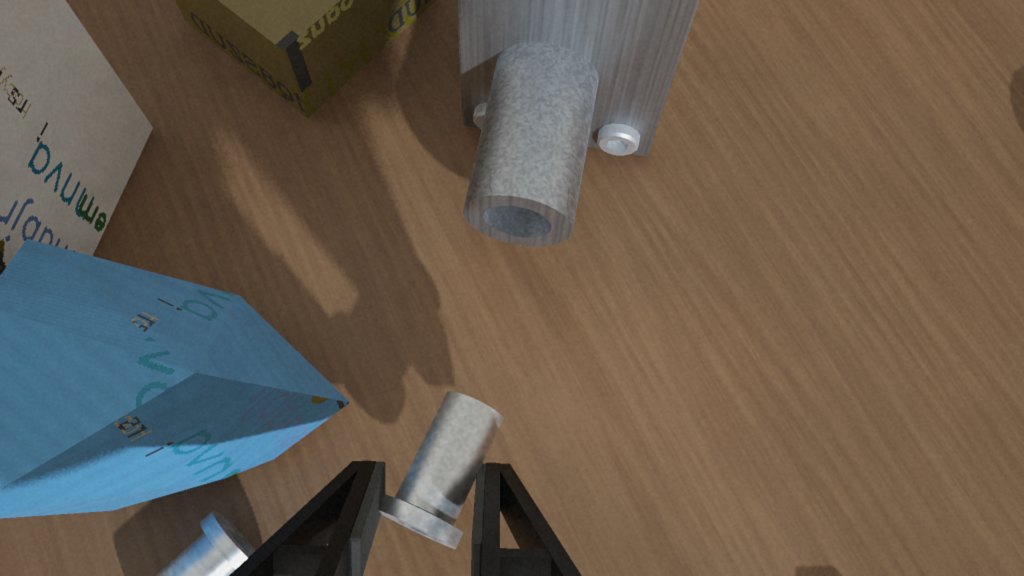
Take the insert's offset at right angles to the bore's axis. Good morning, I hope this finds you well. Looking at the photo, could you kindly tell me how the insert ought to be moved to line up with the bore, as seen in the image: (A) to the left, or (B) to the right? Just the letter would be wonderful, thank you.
B
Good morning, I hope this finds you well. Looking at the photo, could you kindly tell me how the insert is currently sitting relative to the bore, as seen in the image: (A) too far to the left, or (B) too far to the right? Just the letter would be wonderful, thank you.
A
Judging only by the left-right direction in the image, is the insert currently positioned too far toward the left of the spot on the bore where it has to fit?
Yes
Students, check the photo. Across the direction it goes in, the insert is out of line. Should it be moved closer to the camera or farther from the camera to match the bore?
Closer
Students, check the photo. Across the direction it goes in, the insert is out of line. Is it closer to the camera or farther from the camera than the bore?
Farther
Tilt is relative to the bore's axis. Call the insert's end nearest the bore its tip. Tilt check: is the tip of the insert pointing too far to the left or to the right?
right
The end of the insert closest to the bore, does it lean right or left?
It leans right.
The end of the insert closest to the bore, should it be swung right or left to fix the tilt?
It should be swung left.
